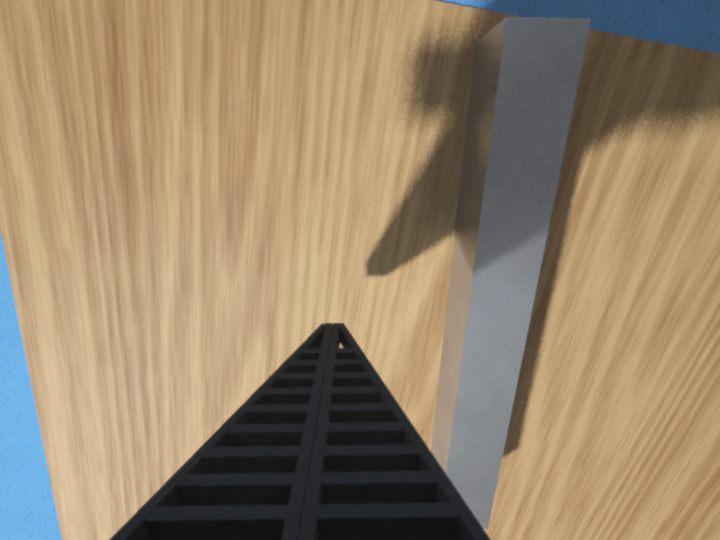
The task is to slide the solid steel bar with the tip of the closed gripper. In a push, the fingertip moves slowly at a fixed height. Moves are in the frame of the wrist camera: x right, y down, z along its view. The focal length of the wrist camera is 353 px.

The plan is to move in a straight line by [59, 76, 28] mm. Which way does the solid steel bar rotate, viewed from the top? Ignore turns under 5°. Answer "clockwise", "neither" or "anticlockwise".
anticlockwise

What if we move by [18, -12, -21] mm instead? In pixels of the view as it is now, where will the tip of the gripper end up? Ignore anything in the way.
[389, 302]

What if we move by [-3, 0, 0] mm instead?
[324, 330]

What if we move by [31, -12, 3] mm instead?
[419, 295]

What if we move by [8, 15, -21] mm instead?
[354, 393]

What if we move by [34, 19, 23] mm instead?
[419, 365]

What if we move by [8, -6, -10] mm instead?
[355, 316]
